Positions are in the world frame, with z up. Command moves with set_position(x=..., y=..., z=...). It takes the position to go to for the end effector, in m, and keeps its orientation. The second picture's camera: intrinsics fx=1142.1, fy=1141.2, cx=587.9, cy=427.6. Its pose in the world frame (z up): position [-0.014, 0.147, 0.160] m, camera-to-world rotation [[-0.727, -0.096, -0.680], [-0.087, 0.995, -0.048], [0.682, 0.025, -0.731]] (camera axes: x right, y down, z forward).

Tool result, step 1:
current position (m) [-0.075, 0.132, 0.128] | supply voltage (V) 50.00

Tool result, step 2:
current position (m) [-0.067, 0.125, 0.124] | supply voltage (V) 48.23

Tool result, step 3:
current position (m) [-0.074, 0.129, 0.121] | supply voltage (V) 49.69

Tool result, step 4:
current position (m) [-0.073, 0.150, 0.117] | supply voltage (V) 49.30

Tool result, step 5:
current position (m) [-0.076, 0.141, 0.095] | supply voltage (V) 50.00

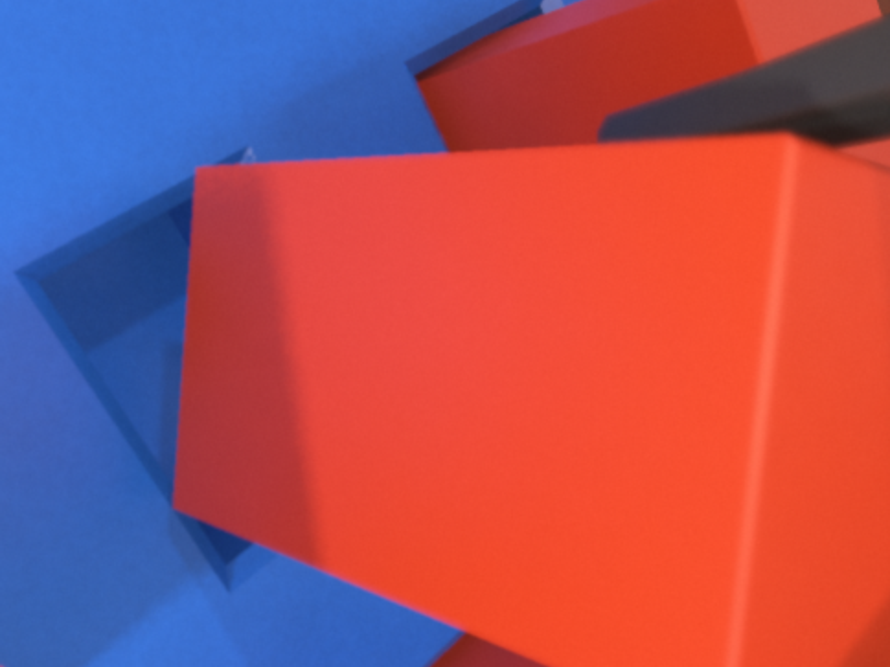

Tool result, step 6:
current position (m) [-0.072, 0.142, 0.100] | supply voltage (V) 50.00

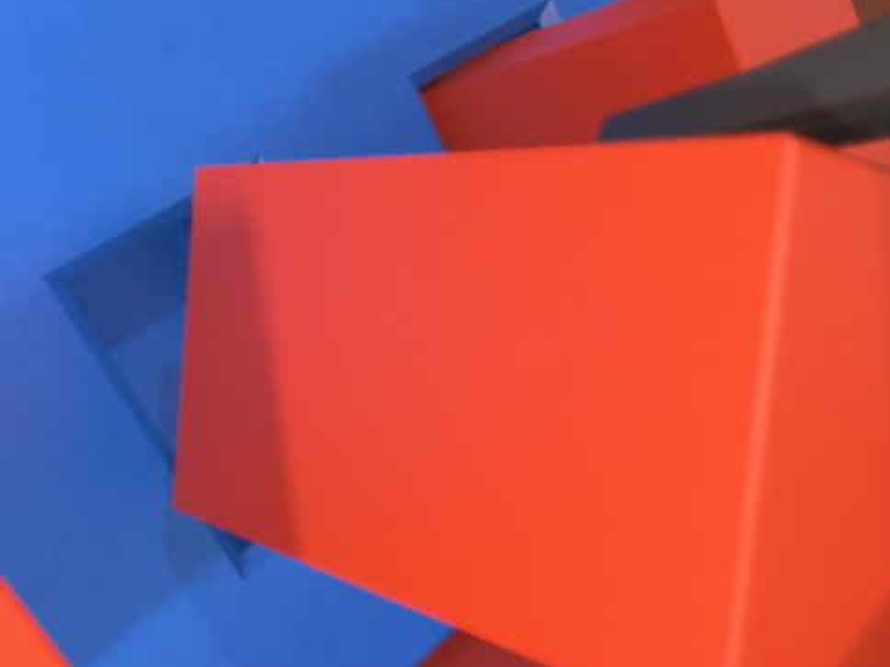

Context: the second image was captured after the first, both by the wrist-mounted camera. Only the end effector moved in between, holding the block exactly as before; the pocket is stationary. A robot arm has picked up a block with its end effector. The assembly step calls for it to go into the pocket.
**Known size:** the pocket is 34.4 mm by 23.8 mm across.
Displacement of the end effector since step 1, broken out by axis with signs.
[0.003, 0.010, -0.028]
